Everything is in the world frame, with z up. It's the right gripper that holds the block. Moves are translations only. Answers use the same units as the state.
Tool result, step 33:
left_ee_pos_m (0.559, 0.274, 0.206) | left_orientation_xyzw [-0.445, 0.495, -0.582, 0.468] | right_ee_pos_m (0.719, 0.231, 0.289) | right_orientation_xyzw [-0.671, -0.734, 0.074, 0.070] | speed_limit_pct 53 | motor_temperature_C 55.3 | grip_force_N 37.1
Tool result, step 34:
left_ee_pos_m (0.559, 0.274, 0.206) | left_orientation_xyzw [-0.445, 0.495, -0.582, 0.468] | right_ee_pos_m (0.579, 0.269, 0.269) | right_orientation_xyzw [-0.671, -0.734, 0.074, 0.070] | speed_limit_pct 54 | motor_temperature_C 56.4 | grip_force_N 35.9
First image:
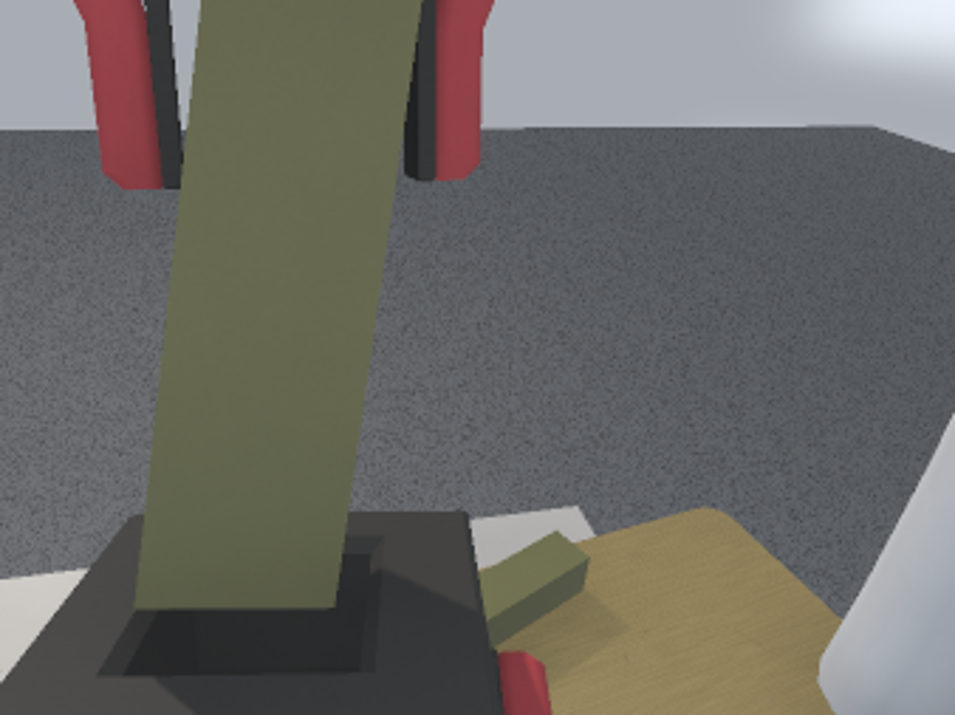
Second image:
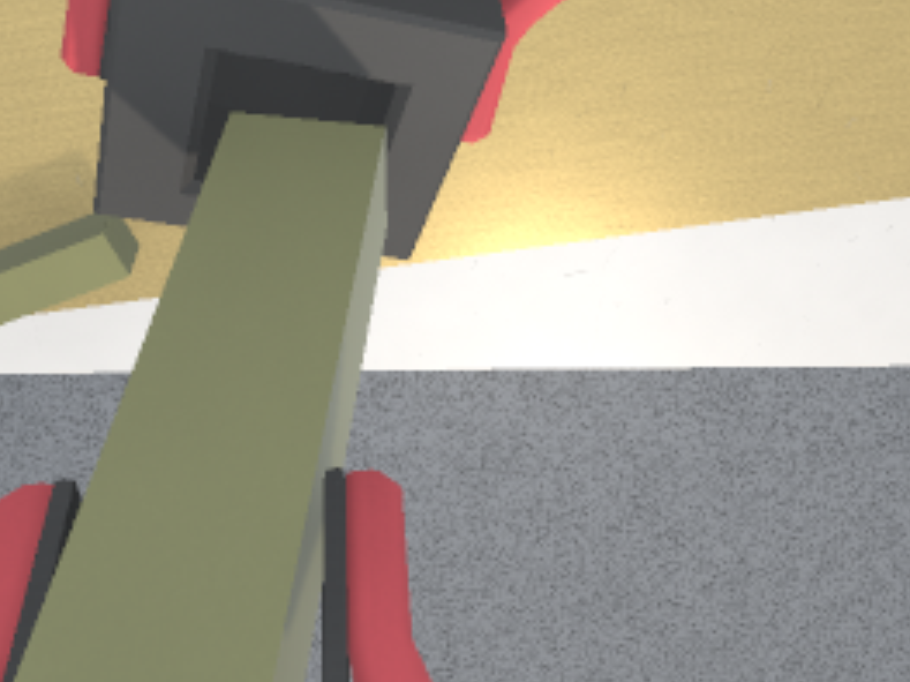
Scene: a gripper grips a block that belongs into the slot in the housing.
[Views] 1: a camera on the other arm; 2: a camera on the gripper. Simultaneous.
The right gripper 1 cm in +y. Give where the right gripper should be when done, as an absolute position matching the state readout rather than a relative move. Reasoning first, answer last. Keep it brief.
Now at (0.579, 0.269, 0.269)
Move by (0.000, 0.010, 0.000)
x: 0.579 + 0.000 = 0.579
y: 0.269 + 0.010 = 0.279
z: 0.269 + 0.000 = 0.269
Answer: (0.579, 0.279, 0.269)
